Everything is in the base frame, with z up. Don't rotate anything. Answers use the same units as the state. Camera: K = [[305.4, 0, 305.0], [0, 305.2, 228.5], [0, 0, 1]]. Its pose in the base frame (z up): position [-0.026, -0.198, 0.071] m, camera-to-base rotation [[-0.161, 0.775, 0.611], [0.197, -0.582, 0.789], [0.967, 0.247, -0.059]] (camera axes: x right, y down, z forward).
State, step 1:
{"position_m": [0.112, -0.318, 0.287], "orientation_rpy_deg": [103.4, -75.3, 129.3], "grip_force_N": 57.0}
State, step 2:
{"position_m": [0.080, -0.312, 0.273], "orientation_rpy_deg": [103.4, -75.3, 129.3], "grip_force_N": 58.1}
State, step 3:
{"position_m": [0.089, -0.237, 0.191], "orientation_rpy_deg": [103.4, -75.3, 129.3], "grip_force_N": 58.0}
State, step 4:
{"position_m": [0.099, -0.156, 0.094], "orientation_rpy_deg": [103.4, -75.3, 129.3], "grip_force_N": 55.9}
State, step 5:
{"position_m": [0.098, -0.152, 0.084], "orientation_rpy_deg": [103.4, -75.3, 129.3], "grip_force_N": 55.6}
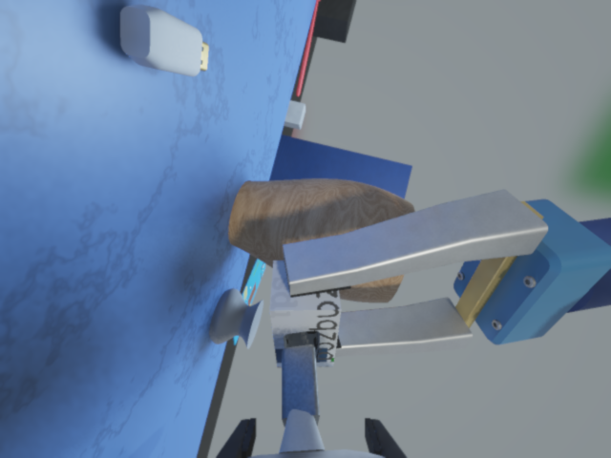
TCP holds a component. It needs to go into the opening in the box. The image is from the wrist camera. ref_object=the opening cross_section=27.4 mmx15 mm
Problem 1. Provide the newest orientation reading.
[103.4, -75.3, 129.3]
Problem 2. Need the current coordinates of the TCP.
[0.098, -0.152, 0.084]
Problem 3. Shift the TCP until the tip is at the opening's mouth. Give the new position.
[0.100, -0.147, 0.085]
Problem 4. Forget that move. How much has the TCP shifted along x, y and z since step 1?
[-0.014, 0.166, -0.203]
